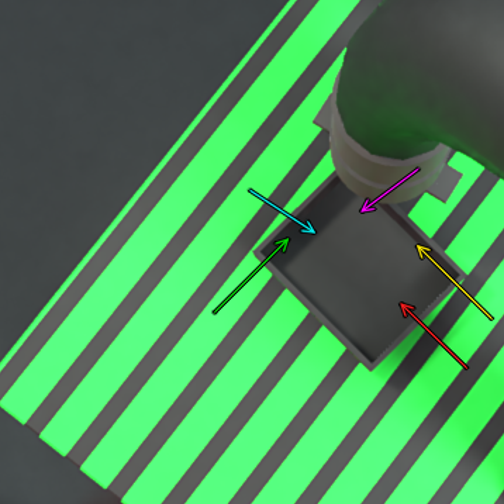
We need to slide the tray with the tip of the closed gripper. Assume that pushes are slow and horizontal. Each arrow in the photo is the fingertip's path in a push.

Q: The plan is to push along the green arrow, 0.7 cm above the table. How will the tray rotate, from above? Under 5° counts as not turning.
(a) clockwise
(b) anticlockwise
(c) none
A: a
